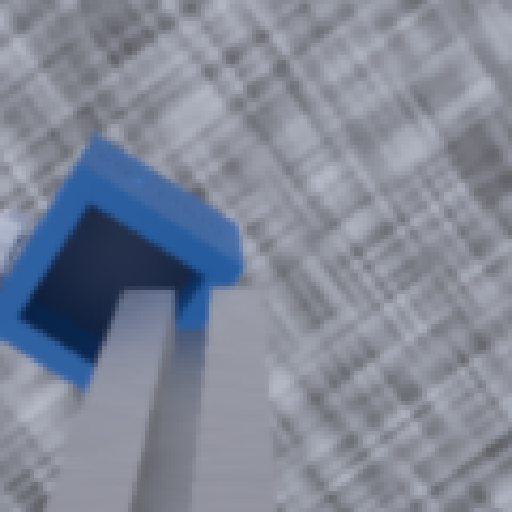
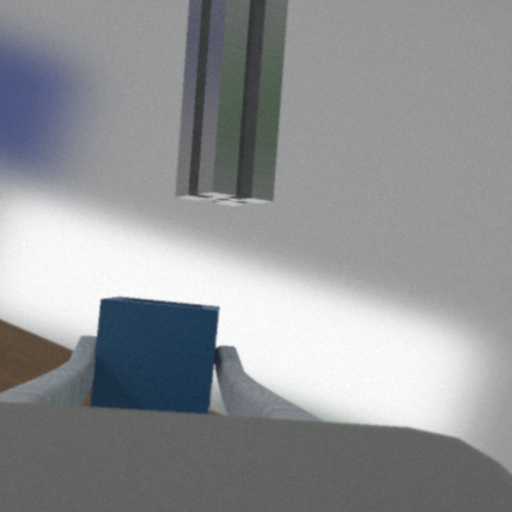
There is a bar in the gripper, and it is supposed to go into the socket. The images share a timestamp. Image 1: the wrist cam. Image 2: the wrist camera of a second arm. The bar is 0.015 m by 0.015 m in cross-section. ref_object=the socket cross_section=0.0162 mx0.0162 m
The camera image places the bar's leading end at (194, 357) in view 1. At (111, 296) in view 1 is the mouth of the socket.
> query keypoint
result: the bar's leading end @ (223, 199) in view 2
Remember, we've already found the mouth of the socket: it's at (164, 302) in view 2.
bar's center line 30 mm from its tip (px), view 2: (233, 56)
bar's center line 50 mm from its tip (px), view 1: (183, 446)
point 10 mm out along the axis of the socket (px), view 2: (169, 254)
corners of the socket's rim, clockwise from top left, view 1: (89, 202), (206, 276), (133, 390), (16, 317)
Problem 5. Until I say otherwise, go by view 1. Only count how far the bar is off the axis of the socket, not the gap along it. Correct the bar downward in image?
No
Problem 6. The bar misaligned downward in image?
Yes
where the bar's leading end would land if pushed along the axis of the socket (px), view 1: (194, 324)
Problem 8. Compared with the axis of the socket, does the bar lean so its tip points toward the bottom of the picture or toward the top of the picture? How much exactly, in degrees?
down, 1 degree
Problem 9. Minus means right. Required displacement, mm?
10 mm
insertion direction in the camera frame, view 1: [-0.04, -0.22, 0.97]
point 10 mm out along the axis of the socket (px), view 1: (108, 309)
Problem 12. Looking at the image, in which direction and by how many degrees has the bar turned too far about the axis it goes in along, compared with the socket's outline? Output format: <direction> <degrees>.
counterclockwise 34
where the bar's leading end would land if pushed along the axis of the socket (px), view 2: (212, 306)
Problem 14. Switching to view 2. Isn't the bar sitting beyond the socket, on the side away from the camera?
Yes
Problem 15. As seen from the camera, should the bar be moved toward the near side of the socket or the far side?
near
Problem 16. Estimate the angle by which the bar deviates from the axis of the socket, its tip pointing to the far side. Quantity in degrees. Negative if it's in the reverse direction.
0
